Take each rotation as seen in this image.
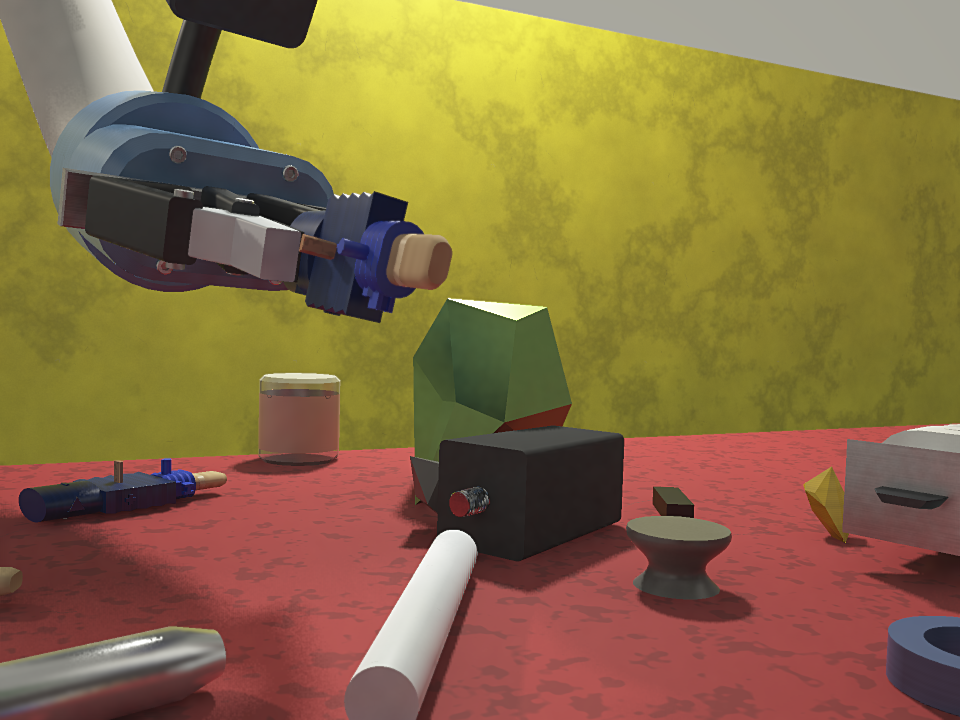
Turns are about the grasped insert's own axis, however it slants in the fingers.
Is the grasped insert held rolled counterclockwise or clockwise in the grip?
clockwise

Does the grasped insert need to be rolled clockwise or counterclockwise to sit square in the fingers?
counterclockwise

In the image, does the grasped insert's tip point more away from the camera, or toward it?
toward
